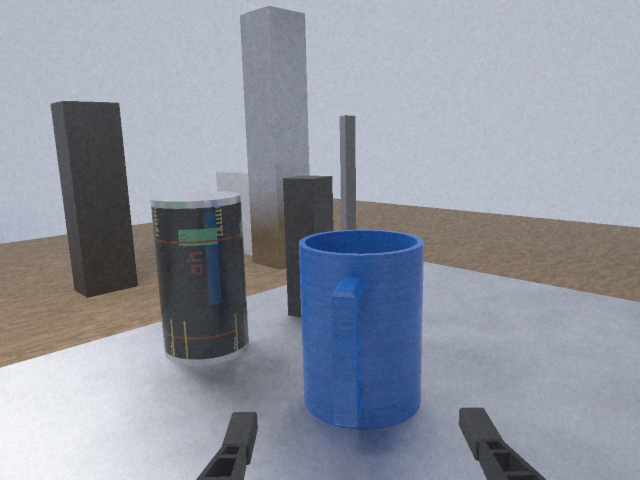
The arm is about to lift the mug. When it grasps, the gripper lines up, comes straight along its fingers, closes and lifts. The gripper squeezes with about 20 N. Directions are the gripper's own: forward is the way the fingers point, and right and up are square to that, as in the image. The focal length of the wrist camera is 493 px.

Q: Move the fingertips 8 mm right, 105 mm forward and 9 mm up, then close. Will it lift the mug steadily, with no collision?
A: Yes.
